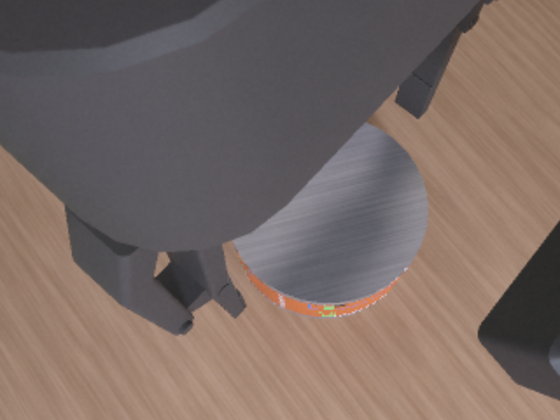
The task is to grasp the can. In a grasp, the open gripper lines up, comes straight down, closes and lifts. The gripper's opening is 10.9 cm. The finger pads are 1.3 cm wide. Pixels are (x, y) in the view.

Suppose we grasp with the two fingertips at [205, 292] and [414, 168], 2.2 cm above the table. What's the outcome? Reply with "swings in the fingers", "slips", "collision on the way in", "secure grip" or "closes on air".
secure grip
